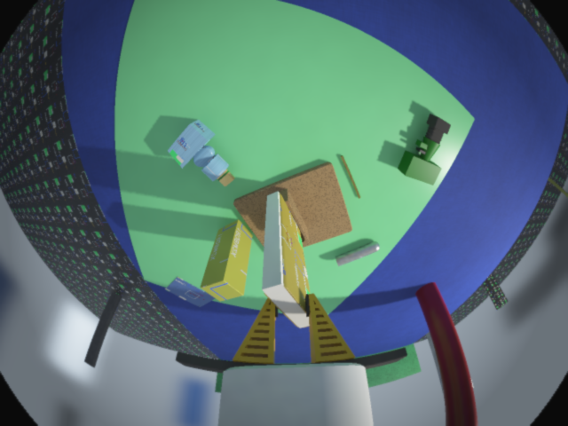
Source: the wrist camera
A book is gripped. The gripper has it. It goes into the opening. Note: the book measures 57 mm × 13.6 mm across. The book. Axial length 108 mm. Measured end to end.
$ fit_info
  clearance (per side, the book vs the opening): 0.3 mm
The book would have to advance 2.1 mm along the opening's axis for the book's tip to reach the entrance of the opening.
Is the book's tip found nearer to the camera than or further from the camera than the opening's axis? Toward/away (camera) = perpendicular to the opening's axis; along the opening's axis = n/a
nearer
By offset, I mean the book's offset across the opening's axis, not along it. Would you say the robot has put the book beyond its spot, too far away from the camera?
No
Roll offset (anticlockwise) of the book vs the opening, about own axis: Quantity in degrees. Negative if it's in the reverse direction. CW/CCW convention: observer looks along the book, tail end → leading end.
0.3
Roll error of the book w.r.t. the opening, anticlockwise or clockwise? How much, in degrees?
anticlockwise, 0.3 degrees
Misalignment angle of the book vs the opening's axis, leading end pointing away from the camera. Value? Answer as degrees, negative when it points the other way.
4.2
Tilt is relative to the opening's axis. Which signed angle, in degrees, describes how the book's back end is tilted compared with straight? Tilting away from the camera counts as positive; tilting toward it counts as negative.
-4.2°
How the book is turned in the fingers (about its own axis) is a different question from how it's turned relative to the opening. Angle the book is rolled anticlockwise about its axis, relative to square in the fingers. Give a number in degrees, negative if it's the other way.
24.9
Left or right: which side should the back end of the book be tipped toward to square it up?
Left
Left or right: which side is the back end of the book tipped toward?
Right
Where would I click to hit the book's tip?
(285, 215)
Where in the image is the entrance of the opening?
(291, 226)
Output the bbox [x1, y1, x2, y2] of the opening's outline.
[275, 205, 304, 243]
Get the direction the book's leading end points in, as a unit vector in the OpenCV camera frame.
[-0.04, -0.53, 0.84]
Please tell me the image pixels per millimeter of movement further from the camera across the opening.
0.7
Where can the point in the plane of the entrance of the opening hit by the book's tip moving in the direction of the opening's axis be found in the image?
(284, 214)
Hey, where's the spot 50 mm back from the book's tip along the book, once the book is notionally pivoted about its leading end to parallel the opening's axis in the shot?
(285, 252)
